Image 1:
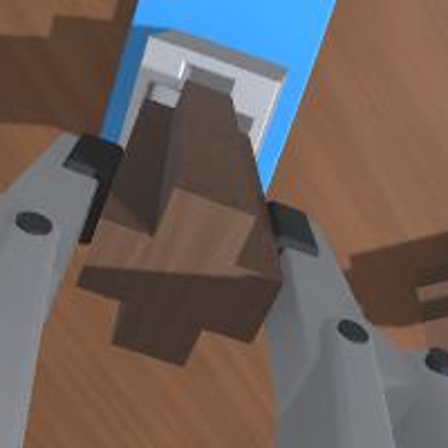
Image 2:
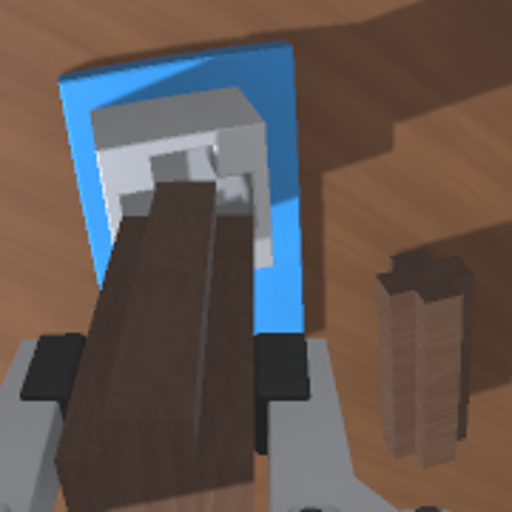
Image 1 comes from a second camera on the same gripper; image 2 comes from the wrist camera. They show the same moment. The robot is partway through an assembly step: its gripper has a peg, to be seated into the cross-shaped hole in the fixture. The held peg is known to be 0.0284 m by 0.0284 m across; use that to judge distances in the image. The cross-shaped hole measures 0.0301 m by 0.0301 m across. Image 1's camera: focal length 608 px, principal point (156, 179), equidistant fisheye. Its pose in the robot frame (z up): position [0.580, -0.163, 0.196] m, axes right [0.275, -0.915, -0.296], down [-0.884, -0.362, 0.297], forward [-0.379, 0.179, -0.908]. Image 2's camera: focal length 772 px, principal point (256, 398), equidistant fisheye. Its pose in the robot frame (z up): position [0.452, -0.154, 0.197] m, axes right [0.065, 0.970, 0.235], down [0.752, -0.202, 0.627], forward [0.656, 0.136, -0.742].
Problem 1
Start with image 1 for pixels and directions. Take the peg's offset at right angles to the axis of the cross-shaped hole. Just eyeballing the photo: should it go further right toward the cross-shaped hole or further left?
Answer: It should go further left.
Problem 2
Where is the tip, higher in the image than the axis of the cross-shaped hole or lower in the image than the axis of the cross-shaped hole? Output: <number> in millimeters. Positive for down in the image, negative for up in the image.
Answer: 1
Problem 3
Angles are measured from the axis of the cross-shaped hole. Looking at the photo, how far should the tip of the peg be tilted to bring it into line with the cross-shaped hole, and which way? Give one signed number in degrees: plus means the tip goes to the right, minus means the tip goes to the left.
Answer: 13°
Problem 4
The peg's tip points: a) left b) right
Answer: a
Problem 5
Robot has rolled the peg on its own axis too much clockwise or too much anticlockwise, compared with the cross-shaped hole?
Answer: clockwise
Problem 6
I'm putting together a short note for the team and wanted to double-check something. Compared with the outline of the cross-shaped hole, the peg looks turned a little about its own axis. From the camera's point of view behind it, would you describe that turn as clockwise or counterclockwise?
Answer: Clockwise
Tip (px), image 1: (188, 138)
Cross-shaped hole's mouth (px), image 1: (192, 123)
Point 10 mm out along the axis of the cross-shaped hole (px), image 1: (183, 131)
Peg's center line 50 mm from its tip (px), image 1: (183, 222)
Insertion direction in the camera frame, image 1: [0.30, -0.30, 0.91]
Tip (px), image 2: (189, 239)
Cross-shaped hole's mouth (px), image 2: (190, 211)
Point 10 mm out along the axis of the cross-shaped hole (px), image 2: (198, 231)
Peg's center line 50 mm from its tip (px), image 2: (168, 393)
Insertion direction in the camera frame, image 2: [-0.23, -0.63, 0.74]
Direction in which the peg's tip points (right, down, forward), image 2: [0.00, -0.67, 0.75]
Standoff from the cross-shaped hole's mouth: 13 mm
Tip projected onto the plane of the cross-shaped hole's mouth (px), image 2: (179, 213)
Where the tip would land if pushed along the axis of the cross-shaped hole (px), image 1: (200, 126)
